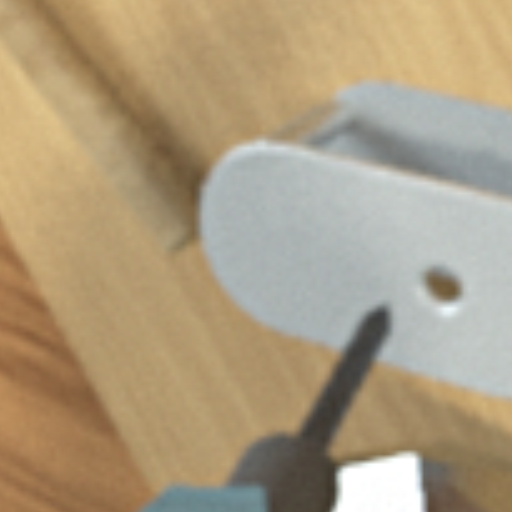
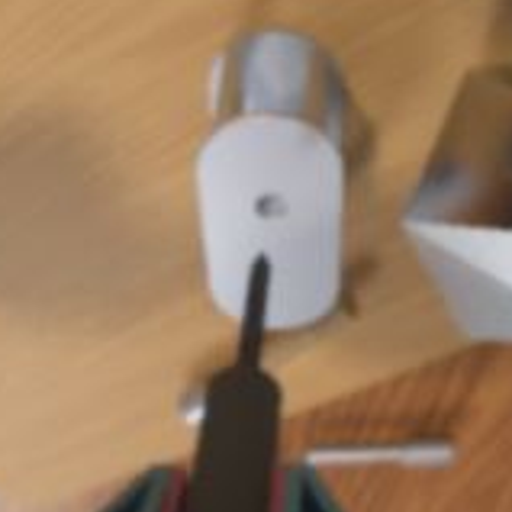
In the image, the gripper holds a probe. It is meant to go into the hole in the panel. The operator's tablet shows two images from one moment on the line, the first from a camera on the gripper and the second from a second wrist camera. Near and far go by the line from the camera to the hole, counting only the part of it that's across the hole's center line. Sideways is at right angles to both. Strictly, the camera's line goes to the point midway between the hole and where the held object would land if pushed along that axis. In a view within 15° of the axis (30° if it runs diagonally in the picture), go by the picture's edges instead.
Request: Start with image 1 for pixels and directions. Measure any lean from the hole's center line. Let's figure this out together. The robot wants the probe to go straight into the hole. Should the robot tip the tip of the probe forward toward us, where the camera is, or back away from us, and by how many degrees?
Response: Forward toward us, 12 degrees.
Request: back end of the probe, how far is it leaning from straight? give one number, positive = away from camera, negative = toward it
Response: -12°
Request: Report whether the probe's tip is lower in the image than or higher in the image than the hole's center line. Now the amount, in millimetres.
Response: 2.3 mm higher
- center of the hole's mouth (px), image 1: [439, 287]
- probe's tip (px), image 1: [387, 304]
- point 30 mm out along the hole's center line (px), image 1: [302, 398]
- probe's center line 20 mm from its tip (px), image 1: [341, 387]
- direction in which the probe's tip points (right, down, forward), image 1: [0.19, -0.38, 0.90]
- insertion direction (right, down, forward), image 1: [0.45, -0.35, 0.82]
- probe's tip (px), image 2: [262, 251]
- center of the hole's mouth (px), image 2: [272, 207]
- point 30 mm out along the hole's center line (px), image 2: [265, 341]
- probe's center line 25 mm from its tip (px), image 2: [251, 336]
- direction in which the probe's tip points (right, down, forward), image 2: [-0.01, -0.58, 0.81]
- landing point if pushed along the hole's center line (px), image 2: [265, 215]
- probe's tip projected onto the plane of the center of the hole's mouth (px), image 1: [425, 274]
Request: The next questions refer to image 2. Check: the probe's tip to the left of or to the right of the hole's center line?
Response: left
